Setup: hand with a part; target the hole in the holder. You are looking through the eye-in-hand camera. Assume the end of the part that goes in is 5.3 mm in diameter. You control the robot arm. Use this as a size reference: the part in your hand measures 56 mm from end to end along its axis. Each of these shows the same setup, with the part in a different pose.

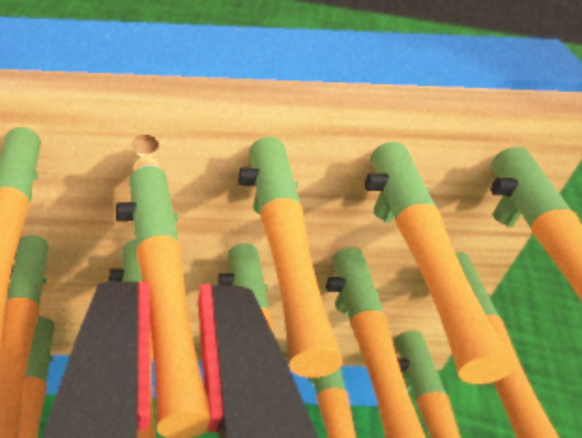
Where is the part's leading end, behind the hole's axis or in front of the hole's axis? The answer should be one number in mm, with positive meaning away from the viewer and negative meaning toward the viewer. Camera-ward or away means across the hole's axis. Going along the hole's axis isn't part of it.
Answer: 0.0
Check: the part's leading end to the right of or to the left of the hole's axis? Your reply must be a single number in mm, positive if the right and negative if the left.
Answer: 0.1
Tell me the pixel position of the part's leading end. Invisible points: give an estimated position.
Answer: (145, 163)
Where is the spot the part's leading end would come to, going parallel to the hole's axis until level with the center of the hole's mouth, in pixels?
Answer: (145, 145)

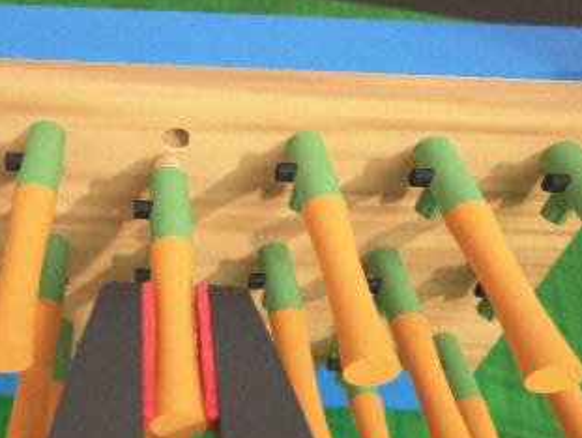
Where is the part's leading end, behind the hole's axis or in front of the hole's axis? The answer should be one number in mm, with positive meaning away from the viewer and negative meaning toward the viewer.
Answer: 5.2
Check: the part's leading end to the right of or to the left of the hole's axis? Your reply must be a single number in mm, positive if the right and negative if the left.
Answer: -1.8
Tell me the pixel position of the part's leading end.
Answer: (168, 163)
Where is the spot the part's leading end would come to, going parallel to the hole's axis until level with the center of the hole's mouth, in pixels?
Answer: (167, 158)

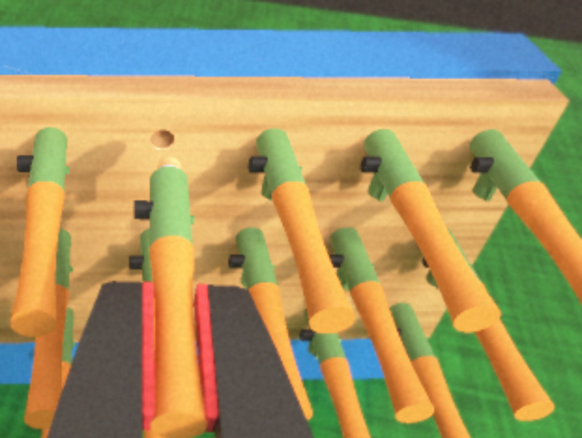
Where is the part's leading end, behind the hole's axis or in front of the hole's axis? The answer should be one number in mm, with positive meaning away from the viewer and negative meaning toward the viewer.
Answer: -7.6
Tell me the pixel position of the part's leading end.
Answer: (168, 163)
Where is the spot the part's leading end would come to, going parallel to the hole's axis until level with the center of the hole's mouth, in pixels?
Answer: (161, 114)

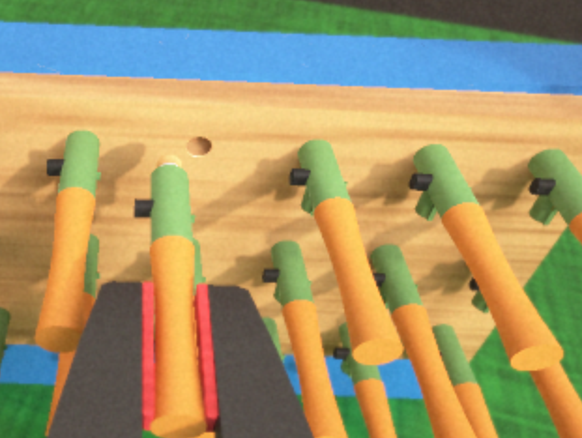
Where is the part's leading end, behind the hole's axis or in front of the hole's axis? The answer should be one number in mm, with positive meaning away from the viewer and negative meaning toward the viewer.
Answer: -6.1
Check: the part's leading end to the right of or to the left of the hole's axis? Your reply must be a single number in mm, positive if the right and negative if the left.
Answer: -6.8
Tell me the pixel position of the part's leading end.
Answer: (168, 161)
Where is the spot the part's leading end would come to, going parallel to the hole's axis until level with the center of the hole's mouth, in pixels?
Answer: (167, 128)

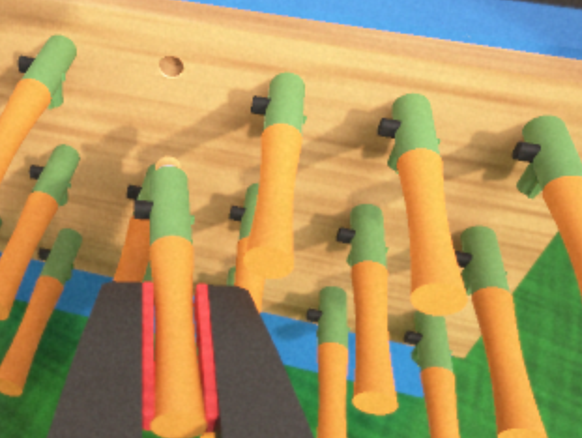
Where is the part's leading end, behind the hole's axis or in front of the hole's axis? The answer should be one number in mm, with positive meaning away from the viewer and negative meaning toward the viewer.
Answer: 7.1
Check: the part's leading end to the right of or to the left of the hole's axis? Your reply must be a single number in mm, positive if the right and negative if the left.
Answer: 6.1
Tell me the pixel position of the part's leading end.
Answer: (168, 163)
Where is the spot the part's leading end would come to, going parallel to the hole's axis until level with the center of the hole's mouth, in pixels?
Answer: (187, 98)
